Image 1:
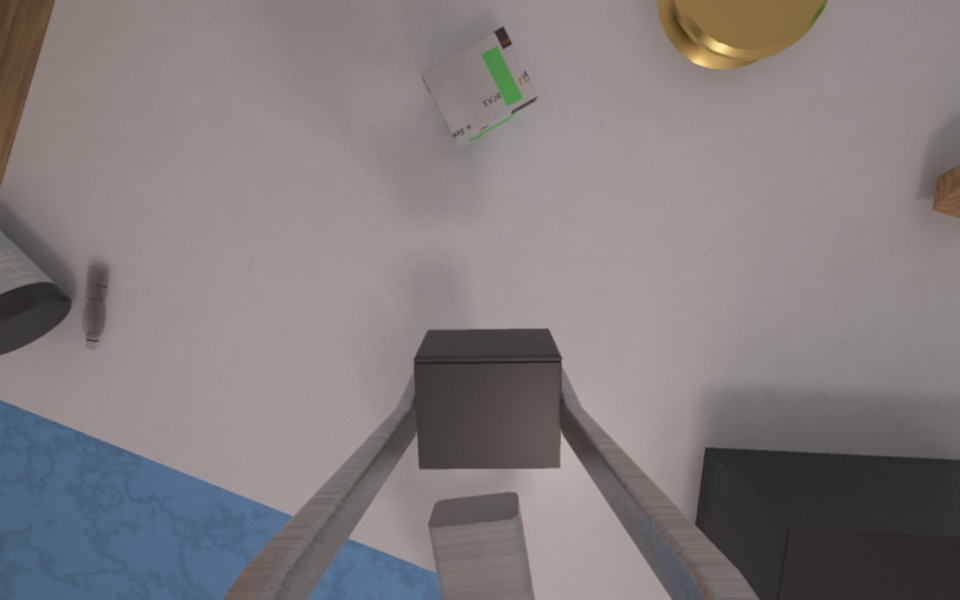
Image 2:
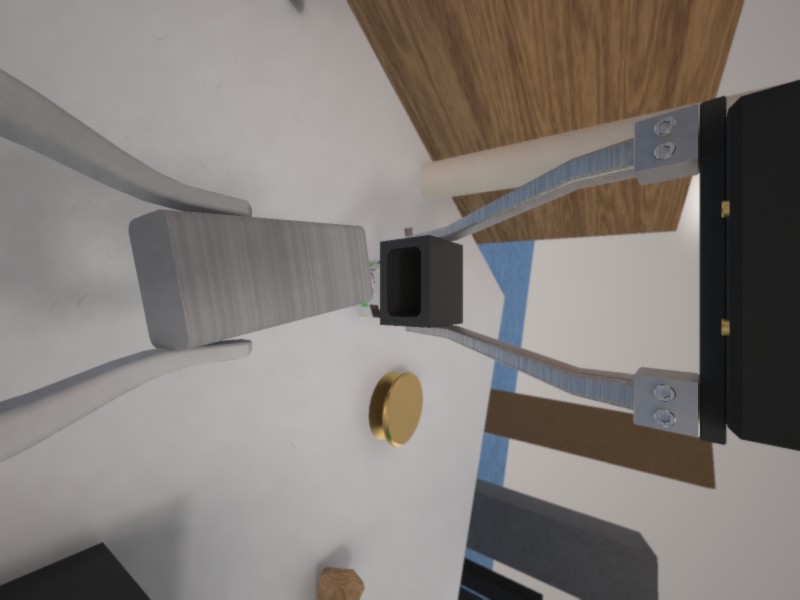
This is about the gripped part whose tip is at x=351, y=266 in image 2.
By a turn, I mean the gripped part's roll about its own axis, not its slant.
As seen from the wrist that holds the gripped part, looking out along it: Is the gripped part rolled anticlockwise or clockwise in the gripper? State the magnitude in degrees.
3° anticlockwise

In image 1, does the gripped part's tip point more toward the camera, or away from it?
Toward
